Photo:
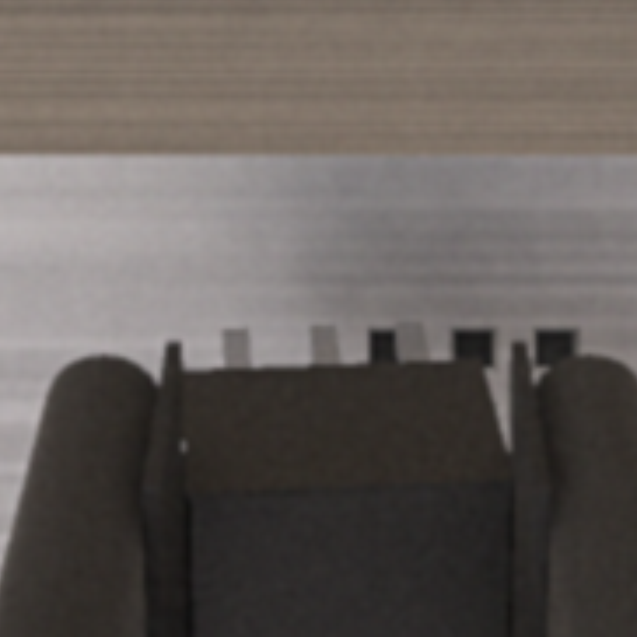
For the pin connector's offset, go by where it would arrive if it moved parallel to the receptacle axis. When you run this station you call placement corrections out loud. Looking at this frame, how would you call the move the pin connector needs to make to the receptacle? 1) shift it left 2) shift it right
2
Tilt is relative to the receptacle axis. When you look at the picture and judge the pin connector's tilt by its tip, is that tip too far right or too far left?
The tip is too far left.
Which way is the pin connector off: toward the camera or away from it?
Toward the camera, 4.8 mm.
